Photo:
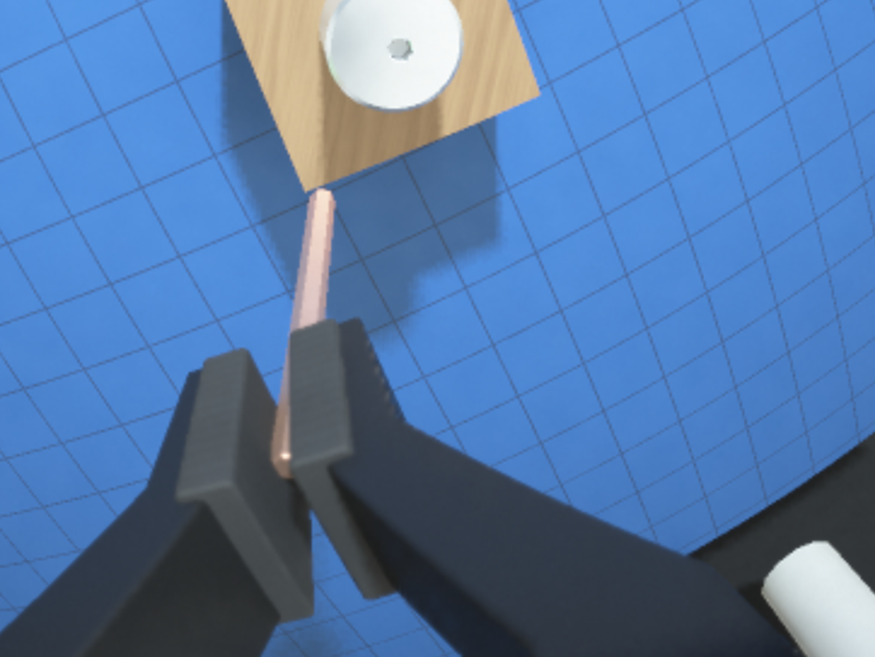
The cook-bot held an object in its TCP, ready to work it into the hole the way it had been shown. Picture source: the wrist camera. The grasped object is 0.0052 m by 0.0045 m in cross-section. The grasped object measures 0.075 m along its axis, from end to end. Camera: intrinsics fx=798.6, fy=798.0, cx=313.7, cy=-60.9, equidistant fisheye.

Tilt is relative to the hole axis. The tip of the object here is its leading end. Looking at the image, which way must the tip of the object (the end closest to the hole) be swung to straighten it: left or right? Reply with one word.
left
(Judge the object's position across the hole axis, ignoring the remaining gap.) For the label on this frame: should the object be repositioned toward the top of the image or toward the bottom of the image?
Top
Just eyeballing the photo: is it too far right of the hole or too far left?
It's too far left.
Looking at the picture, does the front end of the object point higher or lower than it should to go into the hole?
higher
